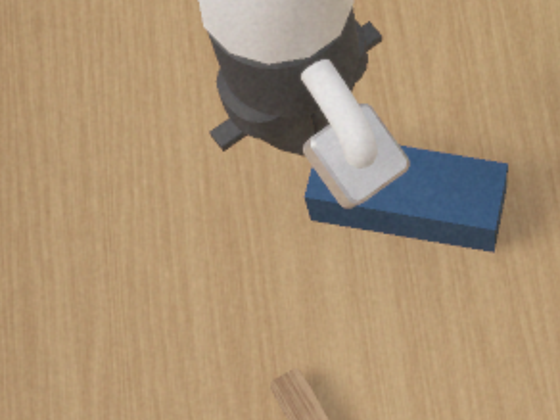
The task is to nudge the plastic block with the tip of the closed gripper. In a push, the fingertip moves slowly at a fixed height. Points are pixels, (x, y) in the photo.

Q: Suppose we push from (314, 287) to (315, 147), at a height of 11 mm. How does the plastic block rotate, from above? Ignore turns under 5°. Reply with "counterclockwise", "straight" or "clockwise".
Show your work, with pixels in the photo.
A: In the photo, it goes mostly up.
The center of mass is at (407, 192). Projected to the push's height, it's at (408, 196).
The push's line passes left of the center of mass.
Pushing up, left of the center of mass, turns it clockwise.
Answer: clockwise
